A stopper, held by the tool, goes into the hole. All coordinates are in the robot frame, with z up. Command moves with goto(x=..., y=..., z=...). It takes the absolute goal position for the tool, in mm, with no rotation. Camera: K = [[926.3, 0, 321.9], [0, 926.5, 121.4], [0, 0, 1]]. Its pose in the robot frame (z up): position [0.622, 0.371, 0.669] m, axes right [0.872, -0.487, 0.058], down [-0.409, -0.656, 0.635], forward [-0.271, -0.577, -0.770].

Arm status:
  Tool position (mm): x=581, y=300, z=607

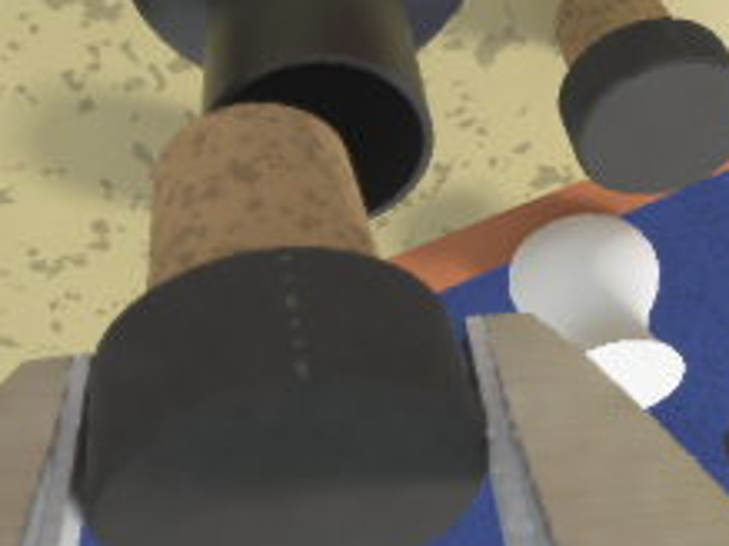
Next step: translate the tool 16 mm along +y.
goto(x=581, y=316, z=607)
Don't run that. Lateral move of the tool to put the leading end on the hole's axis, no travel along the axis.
goto(x=590, y=298, z=607)
